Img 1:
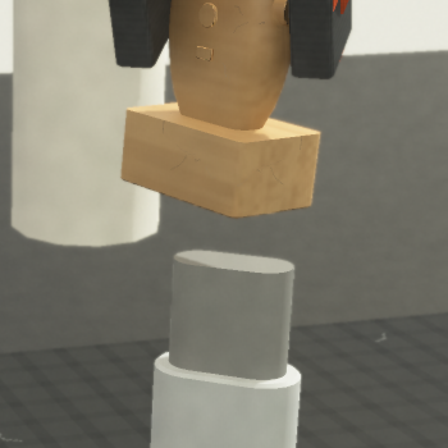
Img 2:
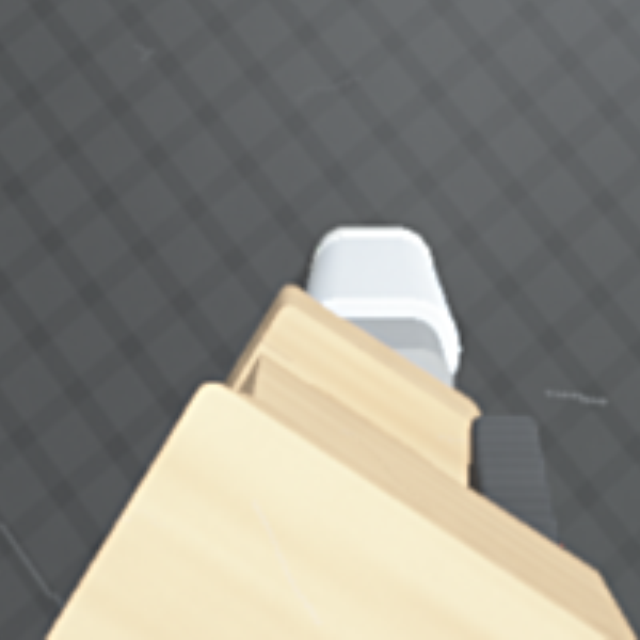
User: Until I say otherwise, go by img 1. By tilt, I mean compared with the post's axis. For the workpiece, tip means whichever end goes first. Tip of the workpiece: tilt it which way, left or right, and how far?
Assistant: 3° to the right
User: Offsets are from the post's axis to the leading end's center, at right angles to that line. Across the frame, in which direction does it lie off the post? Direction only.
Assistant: left
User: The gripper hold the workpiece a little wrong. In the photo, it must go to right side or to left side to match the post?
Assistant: Right side
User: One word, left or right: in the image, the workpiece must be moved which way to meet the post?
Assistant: right
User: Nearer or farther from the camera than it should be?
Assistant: farther
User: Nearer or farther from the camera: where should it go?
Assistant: nearer
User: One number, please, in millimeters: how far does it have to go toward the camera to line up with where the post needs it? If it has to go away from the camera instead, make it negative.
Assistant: +1.3 mm
